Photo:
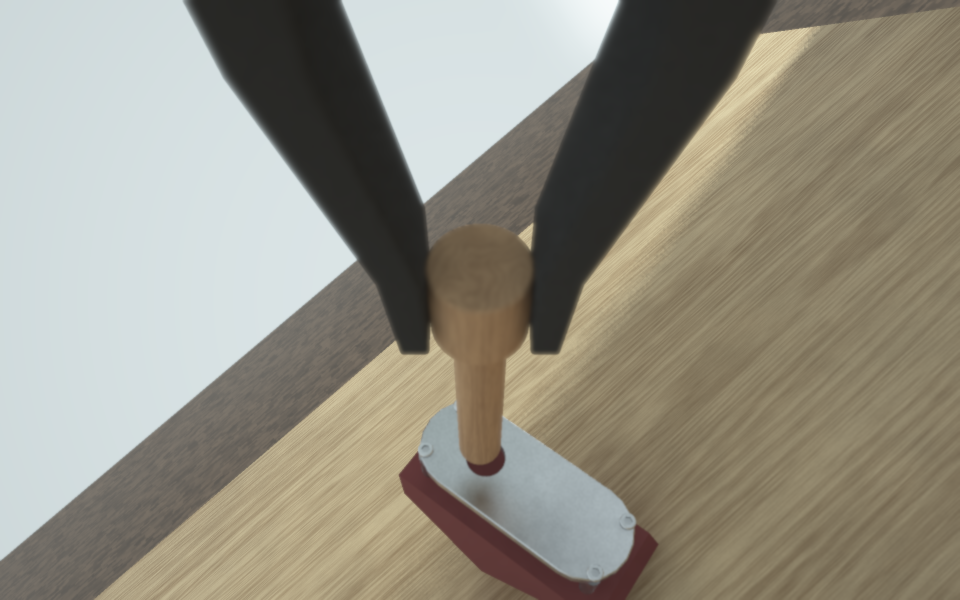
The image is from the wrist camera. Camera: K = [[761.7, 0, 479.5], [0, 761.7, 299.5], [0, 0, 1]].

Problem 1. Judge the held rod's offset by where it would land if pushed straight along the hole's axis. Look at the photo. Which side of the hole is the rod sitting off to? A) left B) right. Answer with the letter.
A
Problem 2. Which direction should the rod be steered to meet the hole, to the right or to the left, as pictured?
It should be steered to the right.
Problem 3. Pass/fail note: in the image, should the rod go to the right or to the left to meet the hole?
To the right
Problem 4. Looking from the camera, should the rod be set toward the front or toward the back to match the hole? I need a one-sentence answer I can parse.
It should be set toward the back.
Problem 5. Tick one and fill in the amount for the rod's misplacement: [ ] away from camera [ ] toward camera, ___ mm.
Toward camera, 5.0 mm
